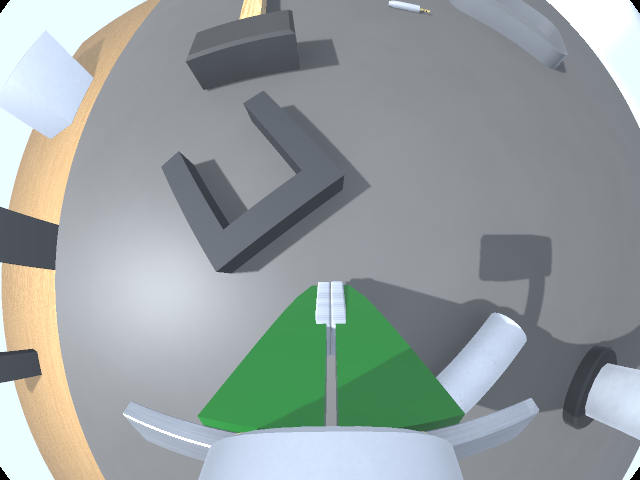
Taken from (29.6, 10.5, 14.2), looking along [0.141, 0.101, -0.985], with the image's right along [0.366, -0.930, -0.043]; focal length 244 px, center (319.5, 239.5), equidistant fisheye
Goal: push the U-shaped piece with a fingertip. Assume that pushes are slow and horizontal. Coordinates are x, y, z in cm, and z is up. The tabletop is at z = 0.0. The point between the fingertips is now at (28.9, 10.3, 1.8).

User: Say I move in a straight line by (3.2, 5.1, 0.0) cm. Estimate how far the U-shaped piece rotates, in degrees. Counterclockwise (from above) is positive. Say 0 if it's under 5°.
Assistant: 0

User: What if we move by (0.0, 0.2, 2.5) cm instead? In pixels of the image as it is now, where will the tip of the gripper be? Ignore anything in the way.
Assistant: (325, 296)

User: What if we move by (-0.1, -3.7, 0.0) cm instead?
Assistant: (397, 320)

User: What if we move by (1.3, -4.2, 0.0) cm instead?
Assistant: (413, 298)

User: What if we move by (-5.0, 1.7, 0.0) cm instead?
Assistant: (265, 366)
